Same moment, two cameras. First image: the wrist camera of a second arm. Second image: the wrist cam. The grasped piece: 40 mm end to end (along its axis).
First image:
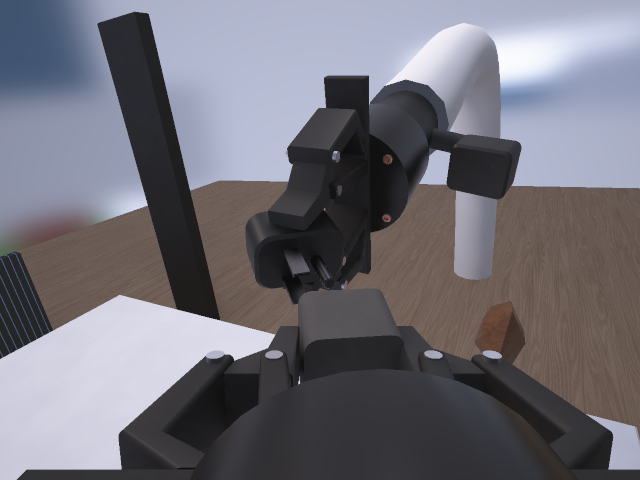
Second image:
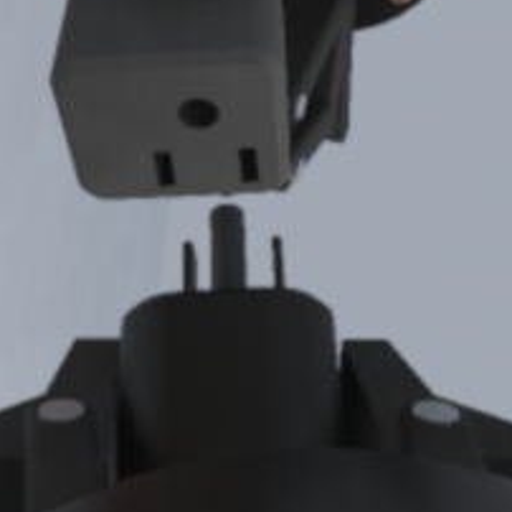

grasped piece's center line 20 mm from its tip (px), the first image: x=299, y=257
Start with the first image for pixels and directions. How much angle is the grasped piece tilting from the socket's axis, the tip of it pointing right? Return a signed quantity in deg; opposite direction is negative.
+11
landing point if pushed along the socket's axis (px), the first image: x=319, y=307
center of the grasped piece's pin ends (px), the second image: x=230, y=230
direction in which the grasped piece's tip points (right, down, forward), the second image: [-0.01, -0.82, 0.57]
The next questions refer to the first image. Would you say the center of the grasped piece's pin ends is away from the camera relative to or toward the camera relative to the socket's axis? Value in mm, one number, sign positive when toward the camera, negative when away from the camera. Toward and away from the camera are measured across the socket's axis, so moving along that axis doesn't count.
+5
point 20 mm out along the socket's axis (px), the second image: x=197, y=251
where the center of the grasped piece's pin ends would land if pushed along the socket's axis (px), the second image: x=231, y=168
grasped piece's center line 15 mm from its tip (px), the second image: x=233, y=331
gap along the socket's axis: 12 mm
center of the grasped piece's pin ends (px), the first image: x=314, y=286
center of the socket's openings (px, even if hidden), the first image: x=334, y=315
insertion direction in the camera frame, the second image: [0.04, -0.69, 0.72]
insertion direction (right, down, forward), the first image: [0.13, 0.50, -0.85]
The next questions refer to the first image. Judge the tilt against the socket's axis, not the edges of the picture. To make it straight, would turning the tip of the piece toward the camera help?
Yes
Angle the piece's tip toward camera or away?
toward
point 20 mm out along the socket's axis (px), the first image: x=326, y=281
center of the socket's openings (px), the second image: x=202, y=143
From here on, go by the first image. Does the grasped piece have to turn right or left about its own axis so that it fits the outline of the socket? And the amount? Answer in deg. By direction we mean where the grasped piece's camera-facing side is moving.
0 degrees
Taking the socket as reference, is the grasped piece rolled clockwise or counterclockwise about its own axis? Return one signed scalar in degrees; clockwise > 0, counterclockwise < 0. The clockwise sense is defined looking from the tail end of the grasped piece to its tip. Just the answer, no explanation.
0
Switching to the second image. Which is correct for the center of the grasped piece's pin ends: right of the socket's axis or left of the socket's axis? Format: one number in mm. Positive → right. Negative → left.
+4
